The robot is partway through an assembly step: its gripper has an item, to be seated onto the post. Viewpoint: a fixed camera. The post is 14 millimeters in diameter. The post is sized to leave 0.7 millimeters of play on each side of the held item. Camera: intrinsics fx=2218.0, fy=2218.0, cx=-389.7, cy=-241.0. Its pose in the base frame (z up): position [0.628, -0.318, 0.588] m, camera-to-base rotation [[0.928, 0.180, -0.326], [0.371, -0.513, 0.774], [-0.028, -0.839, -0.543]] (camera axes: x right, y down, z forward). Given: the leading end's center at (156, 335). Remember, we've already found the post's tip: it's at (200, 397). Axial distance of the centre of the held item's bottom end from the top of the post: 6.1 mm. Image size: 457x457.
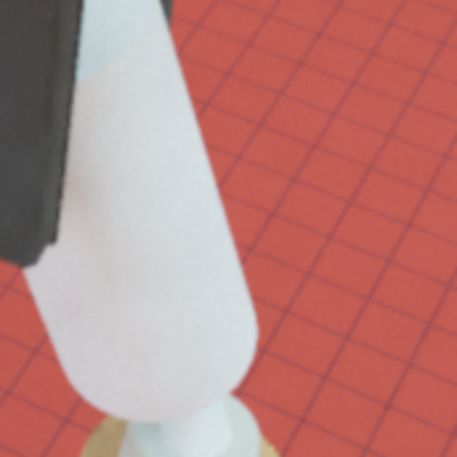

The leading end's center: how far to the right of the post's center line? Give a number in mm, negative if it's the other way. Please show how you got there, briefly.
Leading end at (156, 335), post at (200, 397)
Gap along the axis ≈ 6.1 mm
Pushed straight on, it lands at (150, 378)
Its miss has a component of 53.1 px to the left
Scale that way ≈ 10.47 px/mm
Offset = 53.1 / 10.47 = 5.1 mm
=> -5.1
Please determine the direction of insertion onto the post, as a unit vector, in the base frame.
[0.00, 0.00, -1.00]
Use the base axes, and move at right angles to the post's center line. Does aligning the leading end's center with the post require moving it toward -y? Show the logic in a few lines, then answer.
Move to the right ≈ 5.1 mm, along [1.00, 0.05, 0.00]
Move away from the viewer ≈ -1.0 mm, along [-0.05, 1.00, 0.00]
y: 5.1 × 0.05 + -1.0 × 1.0 = -0.7 mm
=> Yes
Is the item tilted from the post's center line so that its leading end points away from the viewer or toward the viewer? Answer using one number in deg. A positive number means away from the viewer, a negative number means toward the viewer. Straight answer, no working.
+14
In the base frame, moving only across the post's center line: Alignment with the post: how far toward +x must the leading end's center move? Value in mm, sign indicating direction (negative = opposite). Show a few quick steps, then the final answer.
Move to the right ≈ 5.1 mm, along [1.00, 0.05, 0.00]
Move away from the viewer ≈ -1.0 mm, along [-0.05, 1.00, 0.00]
x: 5.1 × 1.0 + -1.0 × -0.05 = 5.1 mm
=> +5.1
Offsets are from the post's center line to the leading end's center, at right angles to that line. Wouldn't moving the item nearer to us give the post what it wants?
Yes
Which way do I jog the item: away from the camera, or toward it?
toward
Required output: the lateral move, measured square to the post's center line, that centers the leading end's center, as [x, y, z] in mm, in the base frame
[5.1, -0.8, 0.0]
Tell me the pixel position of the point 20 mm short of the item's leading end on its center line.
(114, 218)
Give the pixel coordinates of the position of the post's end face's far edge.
(202, 381)
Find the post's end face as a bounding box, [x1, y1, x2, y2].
[178, 381, 222, 414]
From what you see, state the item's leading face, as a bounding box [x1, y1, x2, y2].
[59, 252, 256, 423]
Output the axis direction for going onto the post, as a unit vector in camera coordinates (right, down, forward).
[0.03, 0.84, 0.54]
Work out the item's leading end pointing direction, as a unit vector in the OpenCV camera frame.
[0.35, 0.71, 0.62]
